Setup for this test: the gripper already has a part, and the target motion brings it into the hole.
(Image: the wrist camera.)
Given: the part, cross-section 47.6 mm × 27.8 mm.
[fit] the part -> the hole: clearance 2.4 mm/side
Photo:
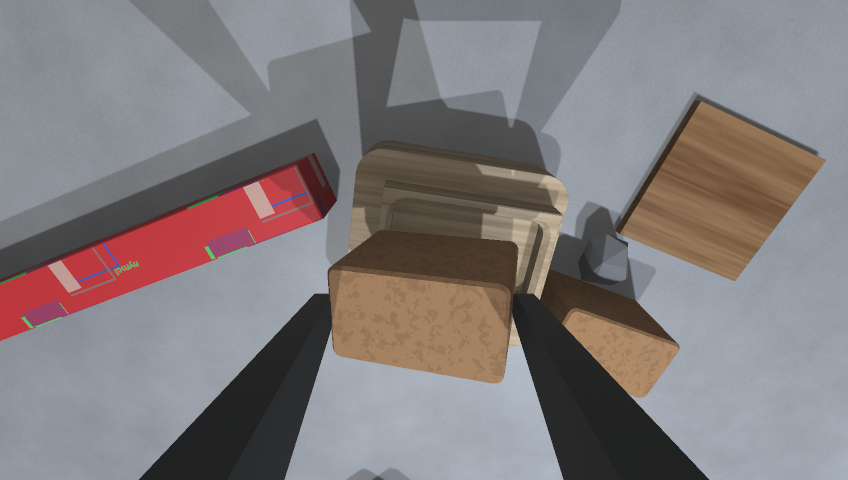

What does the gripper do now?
Tilt the part's rear end 15° right and 5° away from the camera, pivoting on its leading end. Roll it 9° clockwise, as seen from its rear end. Shift the part 7 mm right and 2 mm towards the camera. Then slide it straight in.

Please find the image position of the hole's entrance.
(462, 257)

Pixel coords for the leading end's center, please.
(443, 274)

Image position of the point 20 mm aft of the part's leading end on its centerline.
(427, 299)

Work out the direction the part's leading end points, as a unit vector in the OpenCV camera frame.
[0.27, -0.30, 0.92]

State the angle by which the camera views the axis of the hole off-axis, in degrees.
24

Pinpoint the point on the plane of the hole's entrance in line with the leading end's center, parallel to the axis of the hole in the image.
(442, 265)
